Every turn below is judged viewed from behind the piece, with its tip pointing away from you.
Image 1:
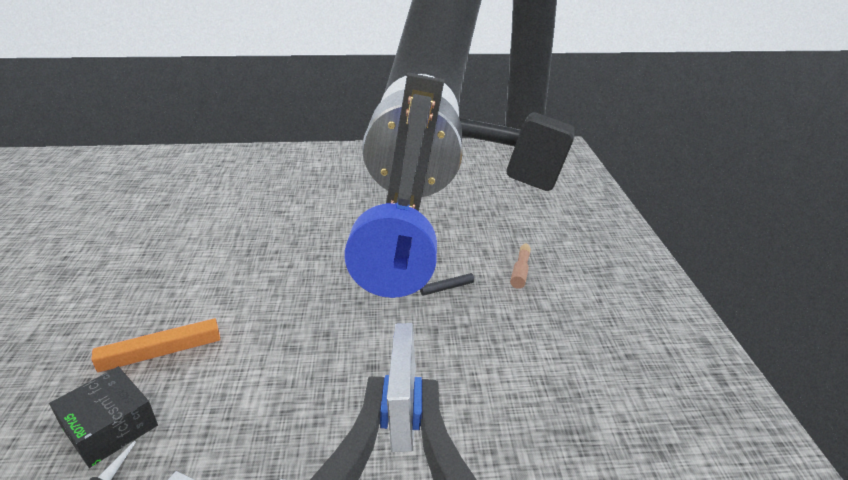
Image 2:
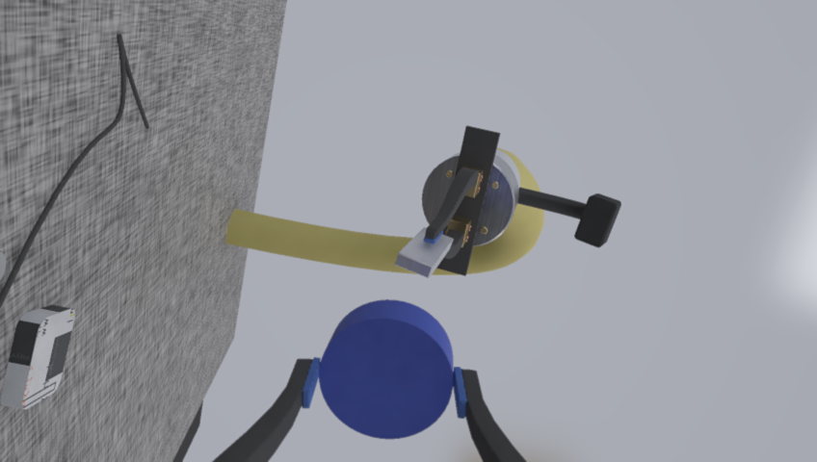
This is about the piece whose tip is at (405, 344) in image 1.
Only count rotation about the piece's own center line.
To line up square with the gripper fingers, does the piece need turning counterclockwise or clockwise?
clockwise
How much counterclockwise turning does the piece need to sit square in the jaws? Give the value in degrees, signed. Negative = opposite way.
-7
